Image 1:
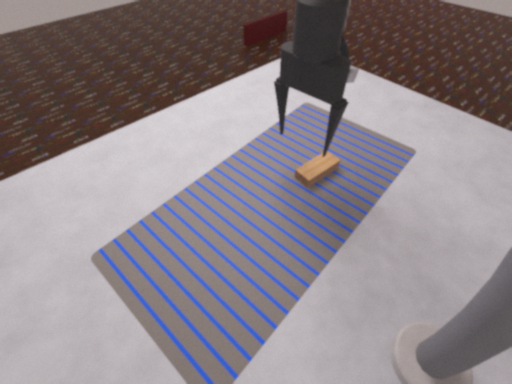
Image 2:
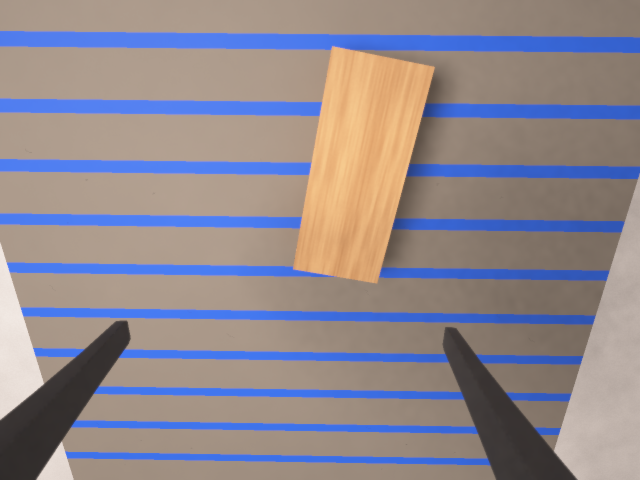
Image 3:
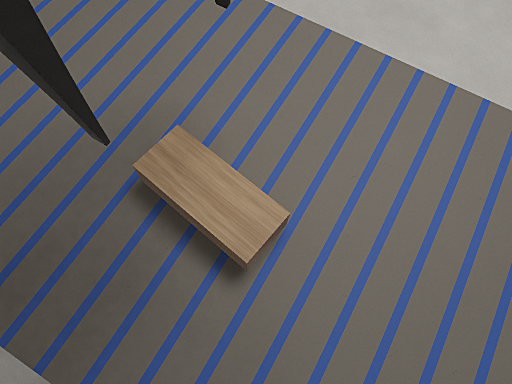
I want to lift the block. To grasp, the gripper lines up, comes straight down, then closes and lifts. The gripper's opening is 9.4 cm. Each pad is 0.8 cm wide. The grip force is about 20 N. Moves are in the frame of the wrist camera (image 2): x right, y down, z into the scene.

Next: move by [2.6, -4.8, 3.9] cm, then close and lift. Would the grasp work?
No.
